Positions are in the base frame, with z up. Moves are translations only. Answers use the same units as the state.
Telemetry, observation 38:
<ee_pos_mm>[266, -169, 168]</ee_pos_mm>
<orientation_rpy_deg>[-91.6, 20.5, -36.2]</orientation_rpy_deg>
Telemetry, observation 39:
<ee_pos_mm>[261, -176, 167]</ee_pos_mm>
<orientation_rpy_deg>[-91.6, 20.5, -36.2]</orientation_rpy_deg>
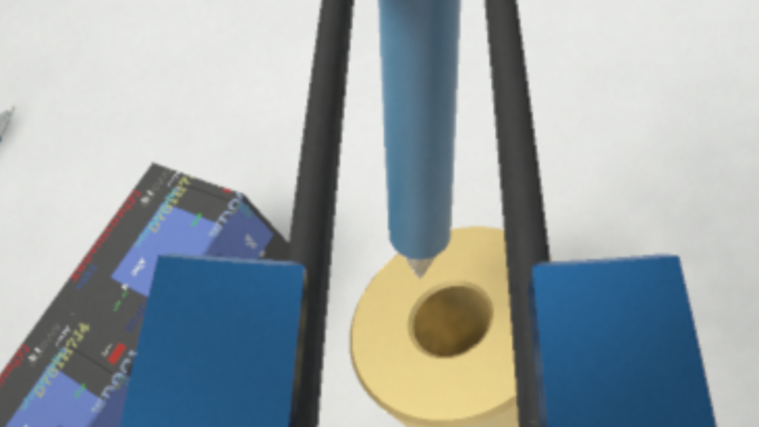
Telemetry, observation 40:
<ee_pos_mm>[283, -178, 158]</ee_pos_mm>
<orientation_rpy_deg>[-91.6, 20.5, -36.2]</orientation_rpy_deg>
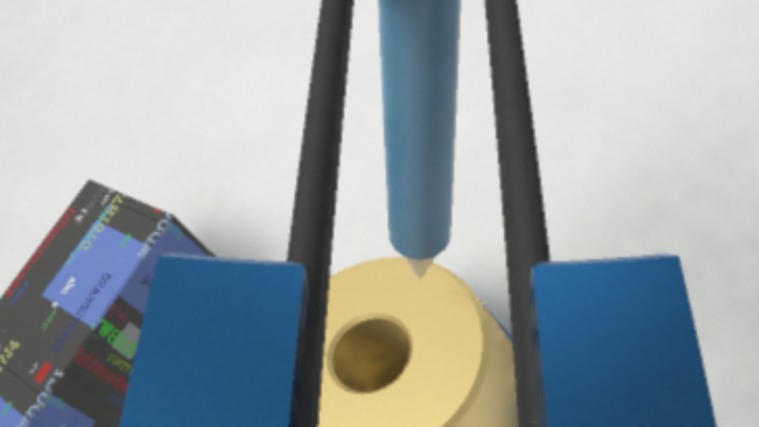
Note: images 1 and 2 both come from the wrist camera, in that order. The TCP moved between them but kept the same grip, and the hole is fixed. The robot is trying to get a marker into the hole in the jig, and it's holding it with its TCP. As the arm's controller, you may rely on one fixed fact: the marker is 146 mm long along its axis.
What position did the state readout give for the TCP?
[283, -178, 158]
